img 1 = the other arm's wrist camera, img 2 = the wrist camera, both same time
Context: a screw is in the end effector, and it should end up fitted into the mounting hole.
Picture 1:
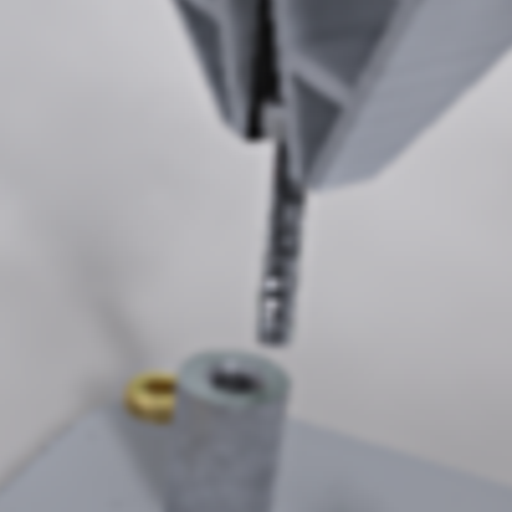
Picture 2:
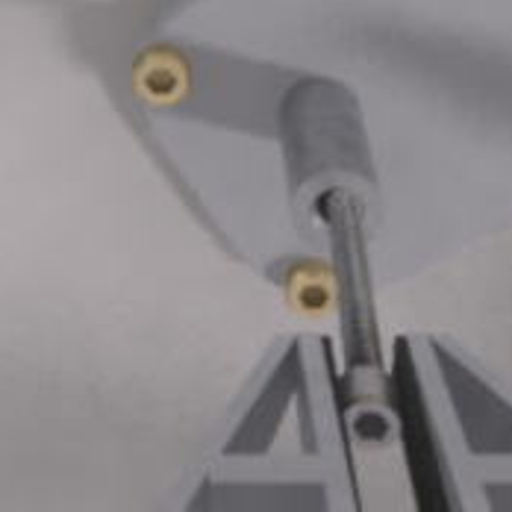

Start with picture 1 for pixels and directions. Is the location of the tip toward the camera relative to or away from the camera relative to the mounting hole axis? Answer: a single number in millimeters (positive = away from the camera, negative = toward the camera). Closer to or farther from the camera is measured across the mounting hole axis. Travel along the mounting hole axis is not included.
2
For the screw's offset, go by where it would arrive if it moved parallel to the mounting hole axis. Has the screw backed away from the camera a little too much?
Yes
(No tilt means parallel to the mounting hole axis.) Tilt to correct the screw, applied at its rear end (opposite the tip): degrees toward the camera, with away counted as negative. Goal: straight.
3°
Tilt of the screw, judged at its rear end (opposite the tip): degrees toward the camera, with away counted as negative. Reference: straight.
-3°
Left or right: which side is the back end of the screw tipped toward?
Left
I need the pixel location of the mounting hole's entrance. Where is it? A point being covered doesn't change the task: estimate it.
[234, 377]
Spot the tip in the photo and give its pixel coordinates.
[274, 340]
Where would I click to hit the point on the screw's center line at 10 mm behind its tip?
[285, 222]
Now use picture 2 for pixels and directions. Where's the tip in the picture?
[343, 202]
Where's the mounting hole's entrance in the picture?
[337, 211]
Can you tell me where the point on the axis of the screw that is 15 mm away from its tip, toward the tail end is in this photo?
[363, 362]
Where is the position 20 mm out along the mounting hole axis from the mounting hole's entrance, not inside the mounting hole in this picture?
[378, 432]
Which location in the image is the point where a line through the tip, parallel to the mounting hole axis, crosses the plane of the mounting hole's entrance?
[339, 180]
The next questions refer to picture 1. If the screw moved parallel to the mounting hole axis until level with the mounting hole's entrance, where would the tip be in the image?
[270, 369]
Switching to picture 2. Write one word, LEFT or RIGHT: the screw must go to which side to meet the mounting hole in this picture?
LEFT
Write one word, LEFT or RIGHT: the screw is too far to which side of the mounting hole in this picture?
RIGHT
